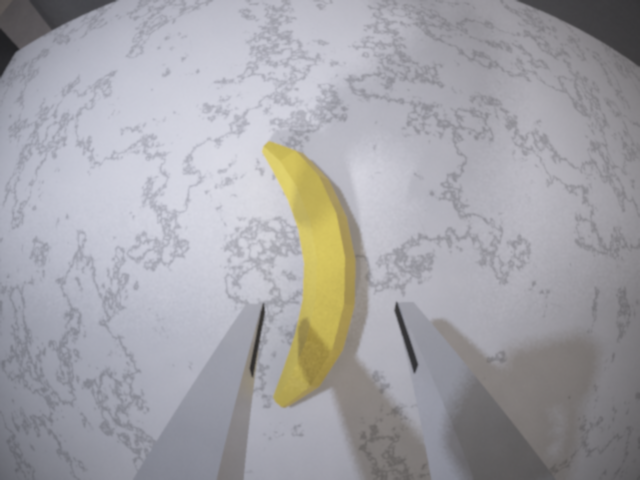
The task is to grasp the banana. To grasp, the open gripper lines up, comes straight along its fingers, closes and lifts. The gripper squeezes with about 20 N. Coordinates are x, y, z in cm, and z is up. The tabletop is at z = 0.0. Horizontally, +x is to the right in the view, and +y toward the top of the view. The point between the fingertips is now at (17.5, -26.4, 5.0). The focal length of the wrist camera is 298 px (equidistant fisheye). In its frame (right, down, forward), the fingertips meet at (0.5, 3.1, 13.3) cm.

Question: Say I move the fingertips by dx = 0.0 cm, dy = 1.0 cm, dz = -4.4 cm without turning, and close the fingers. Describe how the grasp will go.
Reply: It's held firmly, and lifts cleanly.

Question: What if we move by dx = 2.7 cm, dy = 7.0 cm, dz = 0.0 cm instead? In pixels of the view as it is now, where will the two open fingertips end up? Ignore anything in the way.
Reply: (323, 165) and (435, 169)

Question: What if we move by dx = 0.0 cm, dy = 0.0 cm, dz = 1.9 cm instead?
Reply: (256, 307) and (407, 305)

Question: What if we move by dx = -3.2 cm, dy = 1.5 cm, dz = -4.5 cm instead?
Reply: (226, 281) and (322, 282)

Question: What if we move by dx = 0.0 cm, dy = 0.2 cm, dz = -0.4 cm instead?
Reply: (266, 303) and (392, 302)

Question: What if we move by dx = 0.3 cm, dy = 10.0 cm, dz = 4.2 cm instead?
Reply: (270, 65) and (405, 69)

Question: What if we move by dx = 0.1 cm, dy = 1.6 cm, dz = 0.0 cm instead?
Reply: (268, 273) and (396, 272)

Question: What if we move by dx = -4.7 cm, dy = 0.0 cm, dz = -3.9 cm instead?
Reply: (201, 304) and (298, 306)

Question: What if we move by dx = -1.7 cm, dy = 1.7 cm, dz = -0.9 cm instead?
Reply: (234, 271) and (355, 271)
